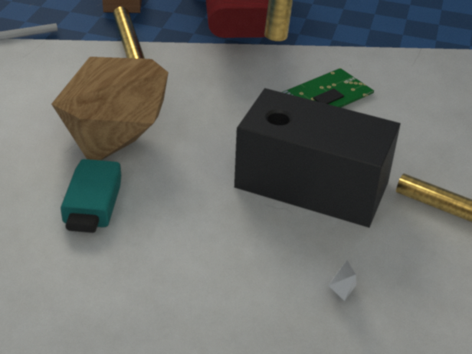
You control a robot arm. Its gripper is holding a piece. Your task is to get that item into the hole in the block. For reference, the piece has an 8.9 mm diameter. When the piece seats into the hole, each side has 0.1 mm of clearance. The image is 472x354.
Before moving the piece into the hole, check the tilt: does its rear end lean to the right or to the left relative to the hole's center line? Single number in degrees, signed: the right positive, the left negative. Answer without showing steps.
+3
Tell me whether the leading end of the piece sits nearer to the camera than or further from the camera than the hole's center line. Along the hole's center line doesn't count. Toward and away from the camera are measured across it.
further
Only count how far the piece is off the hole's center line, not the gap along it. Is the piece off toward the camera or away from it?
away
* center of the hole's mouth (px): x=278, y=117
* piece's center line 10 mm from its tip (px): x=279, y=11
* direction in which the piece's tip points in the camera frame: [-0.09, 0.76, 0.64]
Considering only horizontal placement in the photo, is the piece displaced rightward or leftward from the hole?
It's displaced leftward.
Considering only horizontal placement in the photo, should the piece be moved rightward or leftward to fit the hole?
It should be moved rightward.
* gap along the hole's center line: 0.037 m
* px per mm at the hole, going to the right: 2.4
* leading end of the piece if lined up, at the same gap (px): x=285, y=37
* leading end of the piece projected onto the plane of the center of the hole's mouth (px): x=270, y=114
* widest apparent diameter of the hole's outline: 22 px
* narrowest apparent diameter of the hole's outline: 13 px
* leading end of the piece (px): x=275, y=35
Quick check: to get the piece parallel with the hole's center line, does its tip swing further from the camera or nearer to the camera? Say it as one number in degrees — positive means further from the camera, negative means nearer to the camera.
+1
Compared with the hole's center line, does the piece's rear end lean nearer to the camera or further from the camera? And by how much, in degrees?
further, 1 deg
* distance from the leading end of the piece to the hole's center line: 0.004 m
